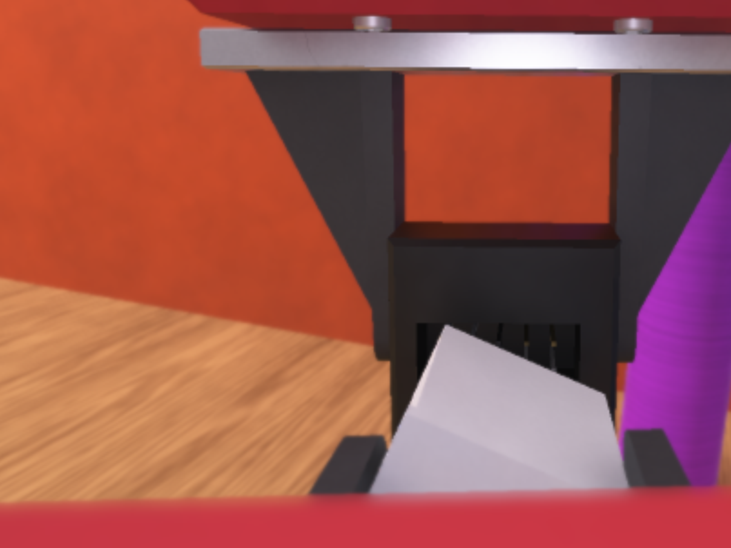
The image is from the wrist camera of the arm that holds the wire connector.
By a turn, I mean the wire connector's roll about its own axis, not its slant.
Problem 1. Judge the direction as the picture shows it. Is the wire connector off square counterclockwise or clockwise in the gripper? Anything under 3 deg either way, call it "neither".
clockwise
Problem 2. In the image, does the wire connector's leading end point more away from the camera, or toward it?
away
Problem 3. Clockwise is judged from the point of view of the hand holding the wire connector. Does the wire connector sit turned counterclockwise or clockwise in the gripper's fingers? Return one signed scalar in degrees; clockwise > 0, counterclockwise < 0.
+26
